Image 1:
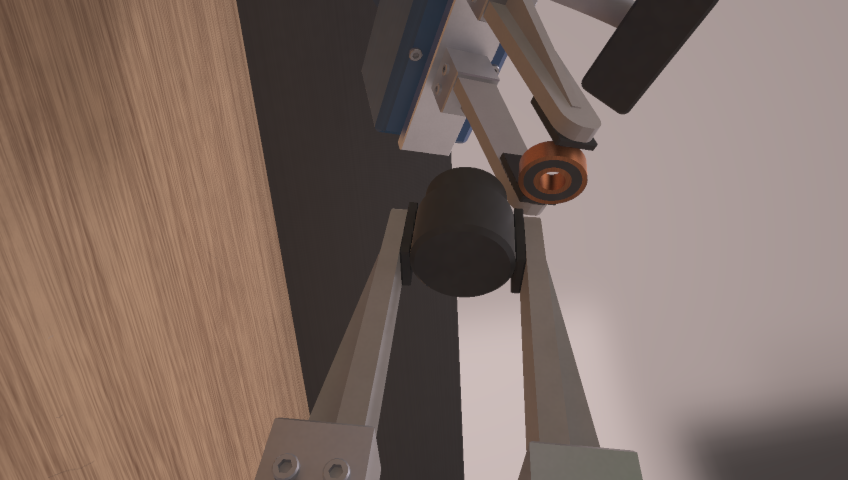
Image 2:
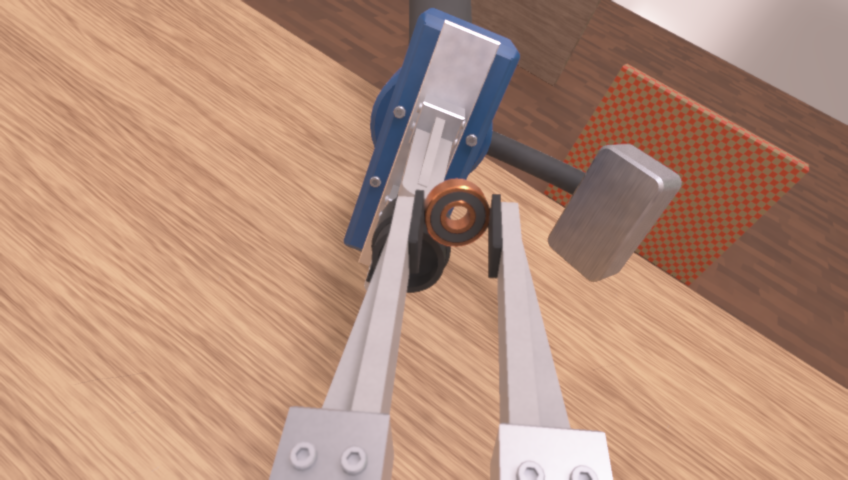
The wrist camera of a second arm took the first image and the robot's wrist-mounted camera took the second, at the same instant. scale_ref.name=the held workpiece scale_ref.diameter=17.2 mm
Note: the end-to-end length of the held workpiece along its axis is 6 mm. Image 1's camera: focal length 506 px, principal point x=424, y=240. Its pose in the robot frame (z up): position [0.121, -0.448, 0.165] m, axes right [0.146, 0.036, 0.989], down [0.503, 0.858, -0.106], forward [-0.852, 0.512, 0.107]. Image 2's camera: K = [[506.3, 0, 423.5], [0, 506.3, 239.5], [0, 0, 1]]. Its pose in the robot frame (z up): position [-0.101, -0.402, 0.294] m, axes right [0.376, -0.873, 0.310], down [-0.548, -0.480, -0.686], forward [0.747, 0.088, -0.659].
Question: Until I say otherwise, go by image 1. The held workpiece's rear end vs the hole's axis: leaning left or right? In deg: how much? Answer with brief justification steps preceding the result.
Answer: Leading end at x=552, y=181
10 mm back along its center line: x=552, y=154
If it were straight, that would be at x=549, y=158
The difference has a component of 2.7 px right
At about 3.84 px/mm, that's 2.7 / 3.84 = 0.7 mm
Its rear end leans asin(0.7 / 10) = 4° that way, so its leading end points left
Answer: right, 4 degrees
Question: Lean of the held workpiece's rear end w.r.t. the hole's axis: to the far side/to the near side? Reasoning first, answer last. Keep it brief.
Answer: Leading end at x=552, y=181
10 mm back along its center line: x=552, y=154
If it were straight, that would be at x=549, y=158
The difference has a component of 3.9 px to the near side
At about 3.11 px/mm, that's 3.9 / 3.11 = 1.3 mm
Its rear end leans asin(1.3 / 10) = 7° that way, so its leading end points to the far side
Answer: near side
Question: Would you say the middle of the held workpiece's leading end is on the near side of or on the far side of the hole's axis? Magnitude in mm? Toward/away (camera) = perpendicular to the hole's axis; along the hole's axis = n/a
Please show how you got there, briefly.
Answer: Image 1: leading end at x=552, y=181, hole at x=466, y=200
Image 2: leading end at x=455, y=208, hole at x=407, y=261
Let g be the gap along the axis, d the offset away from image 1's camera, and s the offset to the right in image 1
s ≈ 22.2 mm
In image 1 it looks 6.0 mm out along the axis: 0.63 g - 0.77 d + 0.1 s = 6.0
In image 2 it looks 9.3 mm across the axis (right is positive): -0.96 d + 0.28 s = 9.3
Solving: g = 2.1 mm, d = -3.2 mm
Answer: near side, 3.2 mm
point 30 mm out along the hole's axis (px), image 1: x=470, y=137
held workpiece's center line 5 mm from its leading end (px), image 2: x=457, y=216
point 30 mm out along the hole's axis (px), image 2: x=394, y=323
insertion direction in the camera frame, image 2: [0.08, -0.45, 0.89]
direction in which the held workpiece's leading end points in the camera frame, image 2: [-0.06, -0.45, 0.89]
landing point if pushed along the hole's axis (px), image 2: x=455, y=205
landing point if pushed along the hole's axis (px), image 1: x=553, y=186
